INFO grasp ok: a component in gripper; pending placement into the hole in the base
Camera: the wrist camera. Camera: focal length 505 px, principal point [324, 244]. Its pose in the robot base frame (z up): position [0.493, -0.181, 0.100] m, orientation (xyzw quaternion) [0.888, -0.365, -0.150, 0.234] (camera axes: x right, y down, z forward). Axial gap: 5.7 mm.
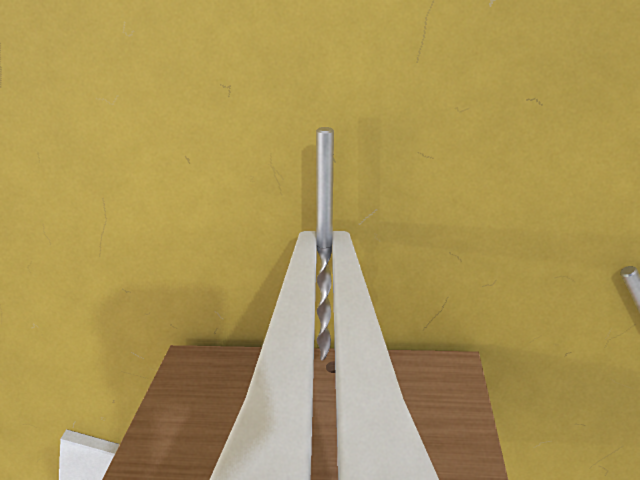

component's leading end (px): [323, 355]
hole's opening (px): [333, 366]
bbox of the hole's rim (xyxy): [325, 361, 341, 372]
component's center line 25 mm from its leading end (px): [324, 282]
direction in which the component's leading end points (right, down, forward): [-0.01, 0.87, 0.49]
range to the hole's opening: 15.3 cm
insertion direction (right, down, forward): [0.06, 0.85, 0.52]
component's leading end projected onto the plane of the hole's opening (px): [324, 369]

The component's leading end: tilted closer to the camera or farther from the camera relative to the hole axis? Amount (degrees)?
2° closer

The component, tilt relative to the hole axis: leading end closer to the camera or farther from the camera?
closer

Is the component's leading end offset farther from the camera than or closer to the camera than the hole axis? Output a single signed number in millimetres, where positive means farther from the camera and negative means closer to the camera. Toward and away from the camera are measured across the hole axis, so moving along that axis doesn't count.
-1

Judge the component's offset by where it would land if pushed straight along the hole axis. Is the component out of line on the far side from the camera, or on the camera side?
On the camera side, 1 mm.

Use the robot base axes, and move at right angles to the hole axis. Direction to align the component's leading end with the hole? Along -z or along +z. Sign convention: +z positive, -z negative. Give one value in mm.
-1

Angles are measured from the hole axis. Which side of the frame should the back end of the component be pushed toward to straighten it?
Left

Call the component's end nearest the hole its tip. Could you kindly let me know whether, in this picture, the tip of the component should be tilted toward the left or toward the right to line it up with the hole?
The tip should be tilted toward the right.

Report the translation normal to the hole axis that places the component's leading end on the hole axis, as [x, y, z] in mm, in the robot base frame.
[1.9, -1.7, -1.3]

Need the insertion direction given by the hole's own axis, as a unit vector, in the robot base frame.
[-0.68, -0.74, 0.00]

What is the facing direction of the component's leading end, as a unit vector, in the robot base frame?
[-0.72, -0.69, 0.05]
